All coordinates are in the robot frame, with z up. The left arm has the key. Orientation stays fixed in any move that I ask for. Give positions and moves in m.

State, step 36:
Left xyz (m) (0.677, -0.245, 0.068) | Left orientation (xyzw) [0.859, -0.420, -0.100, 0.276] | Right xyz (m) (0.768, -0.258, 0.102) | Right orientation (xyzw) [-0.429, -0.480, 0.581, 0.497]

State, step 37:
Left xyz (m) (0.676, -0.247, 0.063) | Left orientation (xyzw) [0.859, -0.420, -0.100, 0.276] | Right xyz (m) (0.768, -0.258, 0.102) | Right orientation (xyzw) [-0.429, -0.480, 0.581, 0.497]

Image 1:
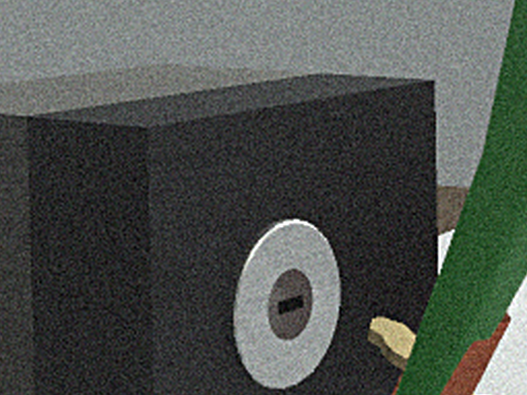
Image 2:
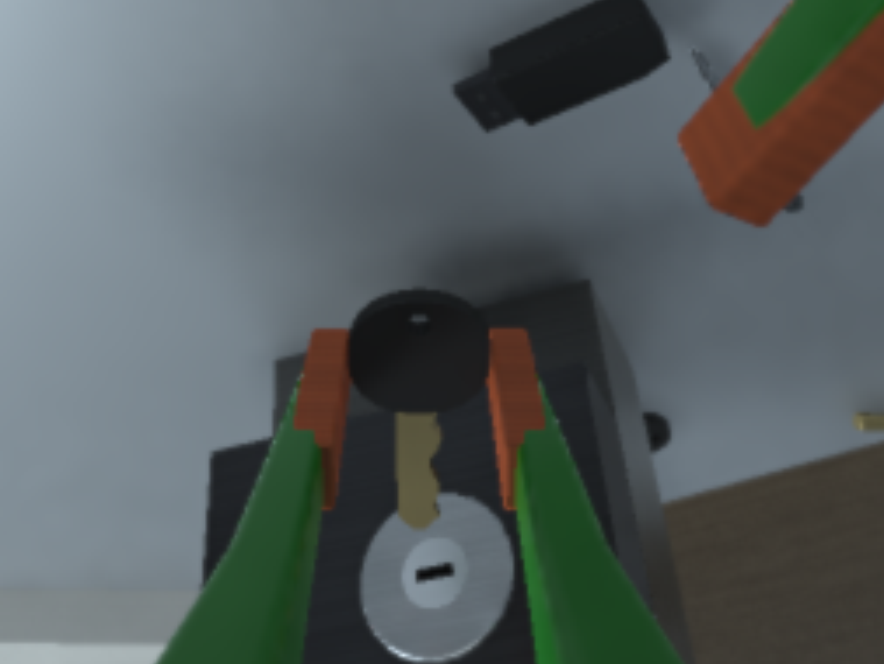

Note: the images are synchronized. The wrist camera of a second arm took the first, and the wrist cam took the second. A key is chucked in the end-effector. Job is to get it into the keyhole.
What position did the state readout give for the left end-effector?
(0.676, -0.247, 0.063)
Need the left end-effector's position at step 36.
(0.677, -0.245, 0.068)
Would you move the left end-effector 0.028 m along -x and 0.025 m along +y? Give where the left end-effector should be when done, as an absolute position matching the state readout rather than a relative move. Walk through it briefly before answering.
Now at (0.676, -0.247, 0.063)
Move by (-0.028, 0.025, 0.000)
x: 0.676 - 0.028 = 0.648
y: -0.247 + 0.025 = -0.222
z: 0.063 + 0.000 = 0.063
Answer: (0.648, -0.222, 0.063)
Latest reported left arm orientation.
[0.859, -0.420, -0.100, 0.276]
